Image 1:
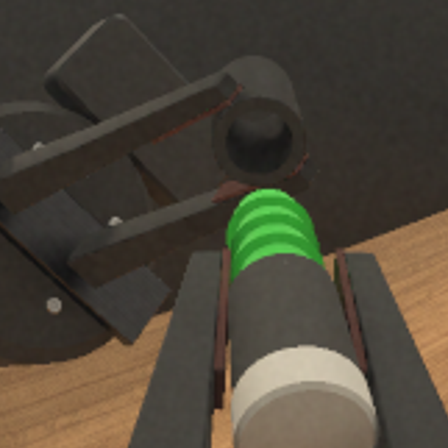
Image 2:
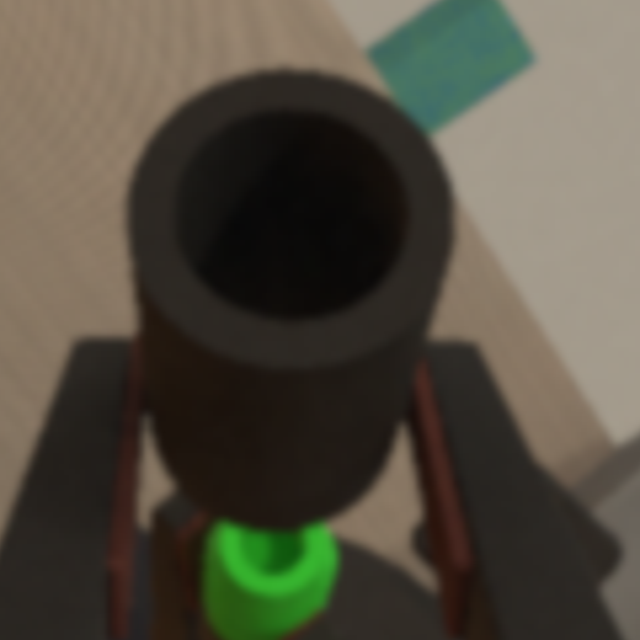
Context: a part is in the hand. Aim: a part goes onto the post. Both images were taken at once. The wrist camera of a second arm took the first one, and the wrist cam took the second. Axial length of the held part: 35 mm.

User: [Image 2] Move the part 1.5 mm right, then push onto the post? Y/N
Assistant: Yes. It's already straight, so go ahead.

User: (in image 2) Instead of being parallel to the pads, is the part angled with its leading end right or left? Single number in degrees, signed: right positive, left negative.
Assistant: 1
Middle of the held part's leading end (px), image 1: (259, 142)
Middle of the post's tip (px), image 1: (267, 219)
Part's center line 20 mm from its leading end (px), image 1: (255, 113)
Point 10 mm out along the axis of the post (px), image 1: (263, 195)
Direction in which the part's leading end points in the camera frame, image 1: [0.00, 0.29, -0.96]
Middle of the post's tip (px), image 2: (273, 543)
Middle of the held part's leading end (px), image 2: (274, 414)
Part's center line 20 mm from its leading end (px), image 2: (283, 313)
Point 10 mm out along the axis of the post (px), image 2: (277, 518)
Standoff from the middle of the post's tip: 39.7 mm
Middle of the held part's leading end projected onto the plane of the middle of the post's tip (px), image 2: (258, 540)
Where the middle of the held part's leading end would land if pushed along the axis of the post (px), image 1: (275, 224)
